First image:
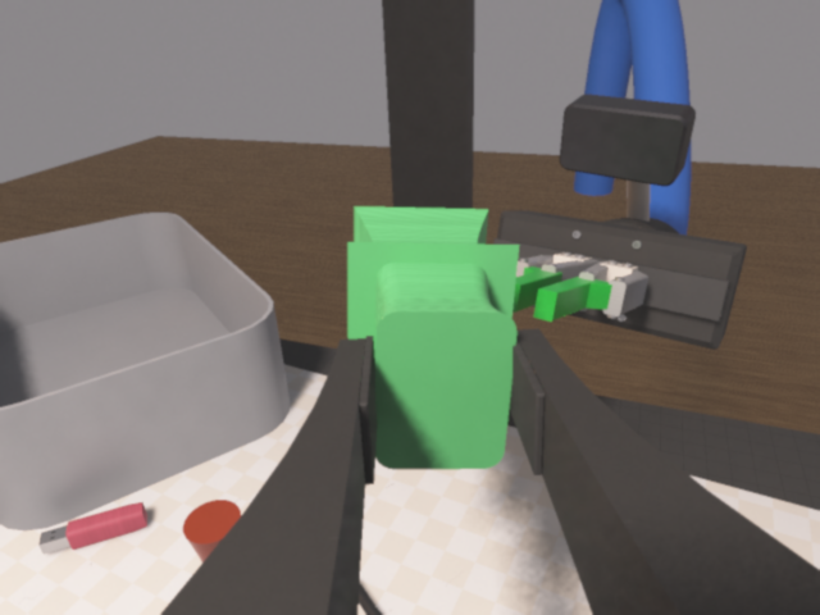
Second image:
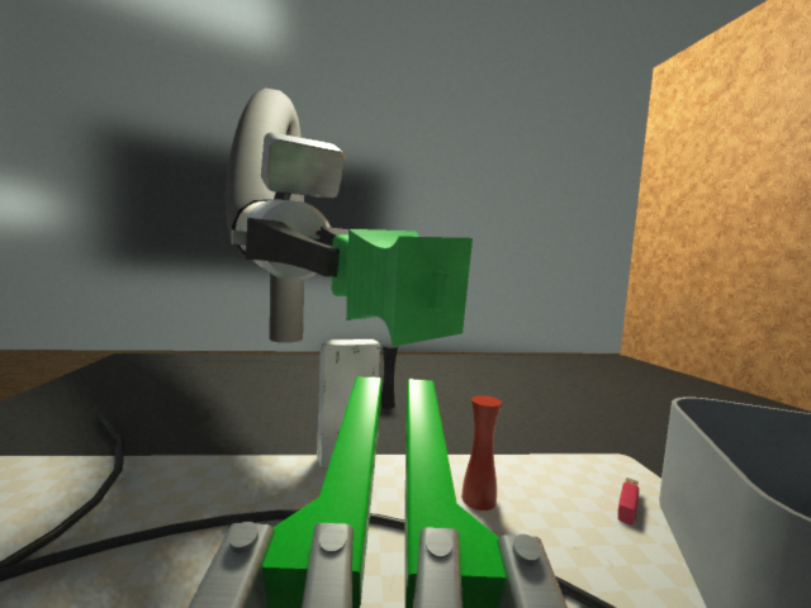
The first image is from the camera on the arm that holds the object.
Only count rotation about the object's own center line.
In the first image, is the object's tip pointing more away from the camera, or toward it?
Away
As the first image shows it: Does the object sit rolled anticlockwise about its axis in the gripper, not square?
No
